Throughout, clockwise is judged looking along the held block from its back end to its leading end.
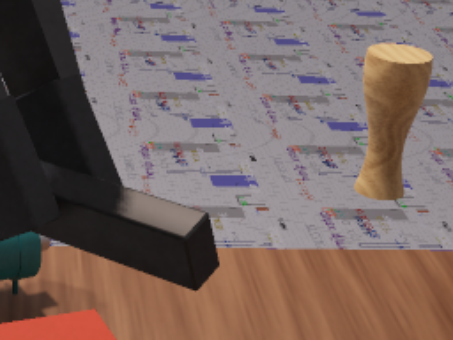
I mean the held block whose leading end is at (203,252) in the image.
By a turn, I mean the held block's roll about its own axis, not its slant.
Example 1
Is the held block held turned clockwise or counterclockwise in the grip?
Clockwise
